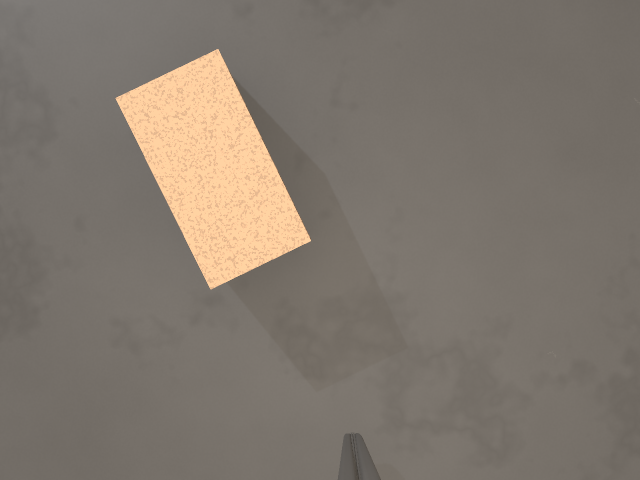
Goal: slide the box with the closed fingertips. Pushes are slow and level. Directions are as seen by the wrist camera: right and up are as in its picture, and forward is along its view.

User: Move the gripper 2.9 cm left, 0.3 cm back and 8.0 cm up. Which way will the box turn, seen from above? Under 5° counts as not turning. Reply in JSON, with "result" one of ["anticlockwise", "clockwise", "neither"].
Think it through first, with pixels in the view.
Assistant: The push goes from (352, 437) to (273, 219).
In the view, it goes mostly up.
The center of mass is at (221, 174).
The push's line passes right of the center of mass.
Pushing up, right of the center of mass, turns it counterclockwise.
Answer: {"result": "anticlockwise"}

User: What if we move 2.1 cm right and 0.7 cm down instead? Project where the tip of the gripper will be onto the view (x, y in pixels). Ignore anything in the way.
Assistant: (409, 457)
